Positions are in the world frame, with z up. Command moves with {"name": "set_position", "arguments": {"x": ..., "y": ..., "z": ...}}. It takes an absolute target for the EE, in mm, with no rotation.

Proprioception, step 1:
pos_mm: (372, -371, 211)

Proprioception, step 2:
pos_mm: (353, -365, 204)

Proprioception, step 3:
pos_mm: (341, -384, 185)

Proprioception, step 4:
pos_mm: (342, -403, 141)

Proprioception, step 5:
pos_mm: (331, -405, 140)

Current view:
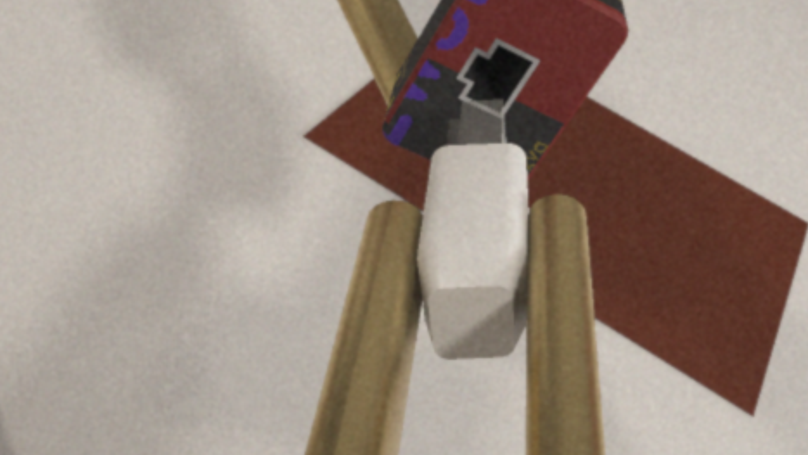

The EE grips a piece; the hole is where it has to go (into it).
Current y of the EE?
-405

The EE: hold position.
{"name": "set_position", "arguments": {"x": 331, "y": -405, "z": 140}}
